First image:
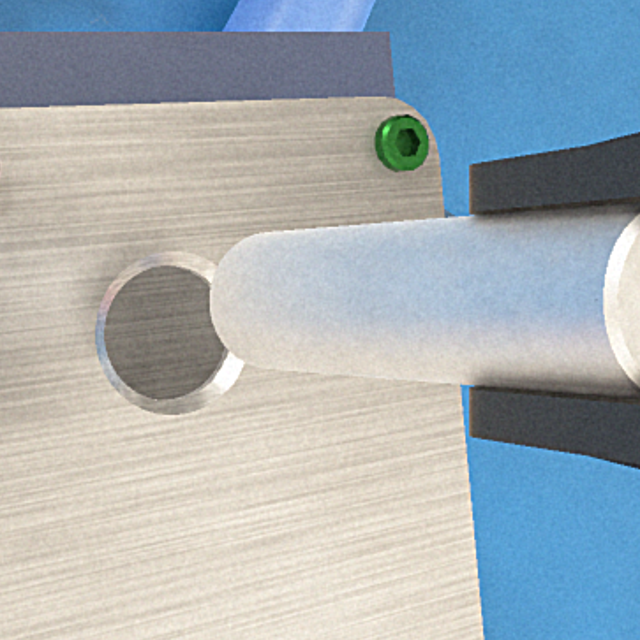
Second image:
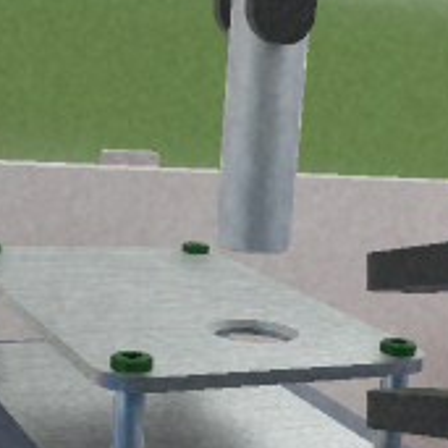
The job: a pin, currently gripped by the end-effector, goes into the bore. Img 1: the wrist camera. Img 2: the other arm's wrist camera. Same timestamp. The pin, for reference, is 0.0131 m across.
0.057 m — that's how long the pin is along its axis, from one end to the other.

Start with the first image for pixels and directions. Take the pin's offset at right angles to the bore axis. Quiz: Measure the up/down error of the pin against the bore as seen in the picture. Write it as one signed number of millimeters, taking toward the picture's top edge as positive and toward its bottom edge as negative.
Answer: +3 mm
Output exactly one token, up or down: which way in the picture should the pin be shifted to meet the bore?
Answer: down
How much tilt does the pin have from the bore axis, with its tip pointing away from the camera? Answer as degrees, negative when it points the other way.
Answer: 0
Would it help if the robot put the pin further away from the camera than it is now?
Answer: No
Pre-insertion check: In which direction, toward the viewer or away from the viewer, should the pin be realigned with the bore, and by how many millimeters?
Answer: Toward the viewer, 3 mm
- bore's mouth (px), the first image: (174, 333)
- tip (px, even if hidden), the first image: (269, 300)
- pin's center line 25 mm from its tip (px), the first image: (412, 300)
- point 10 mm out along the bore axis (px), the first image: (217, 335)
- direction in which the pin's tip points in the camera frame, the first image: [-0.60, 0.00, 0.80]
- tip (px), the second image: (252, 248)
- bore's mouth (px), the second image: (252, 330)
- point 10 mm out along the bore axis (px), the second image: (257, 276)
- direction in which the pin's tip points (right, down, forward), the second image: [-0.11, 0.96, 0.24]
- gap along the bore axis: 16 mm
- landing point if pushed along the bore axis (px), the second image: (245, 335)
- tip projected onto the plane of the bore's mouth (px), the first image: (198, 300)
